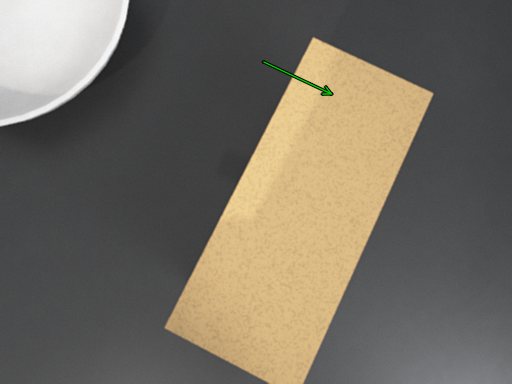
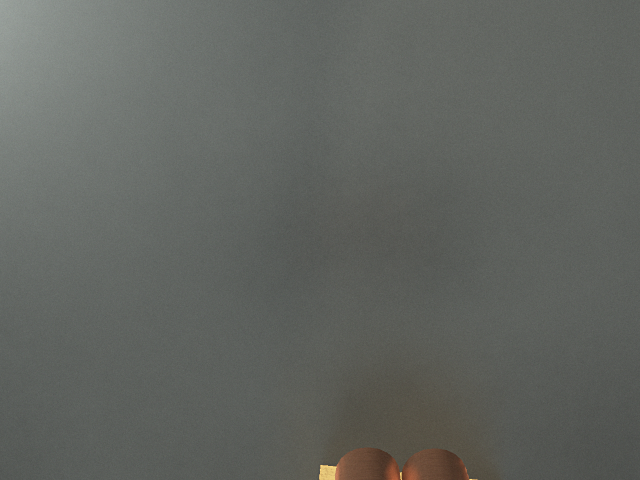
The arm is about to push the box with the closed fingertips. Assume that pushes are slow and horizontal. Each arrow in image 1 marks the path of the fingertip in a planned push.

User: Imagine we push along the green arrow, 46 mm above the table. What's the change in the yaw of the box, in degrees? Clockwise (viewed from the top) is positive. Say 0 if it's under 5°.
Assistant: 22

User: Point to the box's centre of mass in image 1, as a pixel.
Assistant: (293, 213)
